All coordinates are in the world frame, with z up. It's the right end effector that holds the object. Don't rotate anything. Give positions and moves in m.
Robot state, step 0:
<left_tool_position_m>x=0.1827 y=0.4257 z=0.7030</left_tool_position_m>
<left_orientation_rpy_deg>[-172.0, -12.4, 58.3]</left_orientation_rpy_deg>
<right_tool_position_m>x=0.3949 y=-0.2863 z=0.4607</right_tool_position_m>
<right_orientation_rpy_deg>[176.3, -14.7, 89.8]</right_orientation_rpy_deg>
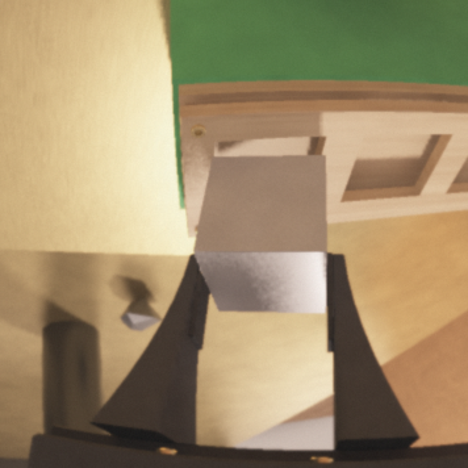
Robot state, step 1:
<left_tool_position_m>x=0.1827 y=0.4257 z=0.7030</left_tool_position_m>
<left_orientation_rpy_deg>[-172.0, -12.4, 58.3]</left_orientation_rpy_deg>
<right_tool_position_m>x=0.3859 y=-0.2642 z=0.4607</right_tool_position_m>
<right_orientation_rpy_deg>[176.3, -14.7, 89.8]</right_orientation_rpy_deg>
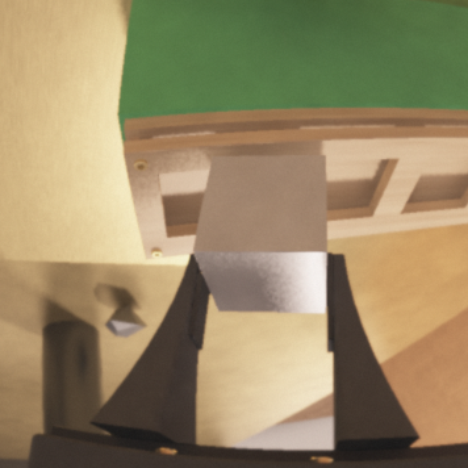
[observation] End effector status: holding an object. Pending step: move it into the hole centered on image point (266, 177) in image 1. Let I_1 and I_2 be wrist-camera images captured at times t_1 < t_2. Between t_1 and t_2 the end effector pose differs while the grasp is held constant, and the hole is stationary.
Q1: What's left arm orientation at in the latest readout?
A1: [-172.0, -12.4, 58.3]
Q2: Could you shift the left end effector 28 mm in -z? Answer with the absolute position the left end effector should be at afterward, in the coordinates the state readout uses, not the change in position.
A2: x=0.1827 y=0.4257 z=0.6750
